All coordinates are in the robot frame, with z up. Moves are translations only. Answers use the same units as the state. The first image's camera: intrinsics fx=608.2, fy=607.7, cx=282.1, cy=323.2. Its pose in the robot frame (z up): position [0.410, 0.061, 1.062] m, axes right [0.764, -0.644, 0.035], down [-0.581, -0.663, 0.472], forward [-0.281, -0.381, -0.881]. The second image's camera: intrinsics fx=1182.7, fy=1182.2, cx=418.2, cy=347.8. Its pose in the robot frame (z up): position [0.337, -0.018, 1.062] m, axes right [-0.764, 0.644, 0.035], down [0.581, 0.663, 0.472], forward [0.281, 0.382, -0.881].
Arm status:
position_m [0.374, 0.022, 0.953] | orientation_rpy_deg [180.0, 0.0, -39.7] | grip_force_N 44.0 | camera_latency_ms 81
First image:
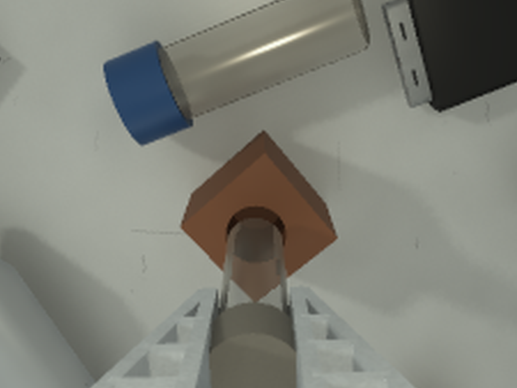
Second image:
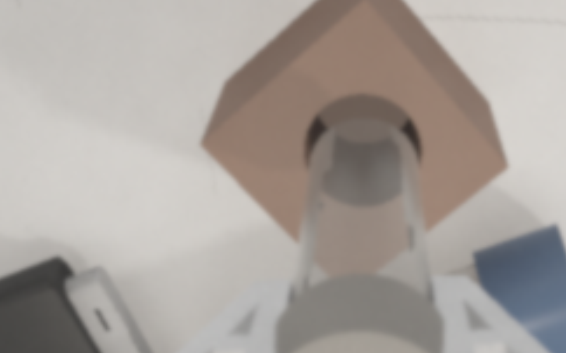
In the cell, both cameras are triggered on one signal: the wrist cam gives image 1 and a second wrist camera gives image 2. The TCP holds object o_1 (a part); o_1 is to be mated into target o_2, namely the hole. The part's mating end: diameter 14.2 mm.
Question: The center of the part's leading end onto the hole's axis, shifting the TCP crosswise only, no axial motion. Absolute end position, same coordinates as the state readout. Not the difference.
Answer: [0.374, 0.022, 0.953]
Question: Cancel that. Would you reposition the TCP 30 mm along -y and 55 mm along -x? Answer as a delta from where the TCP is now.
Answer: [-0.055, -0.030, 0.000]
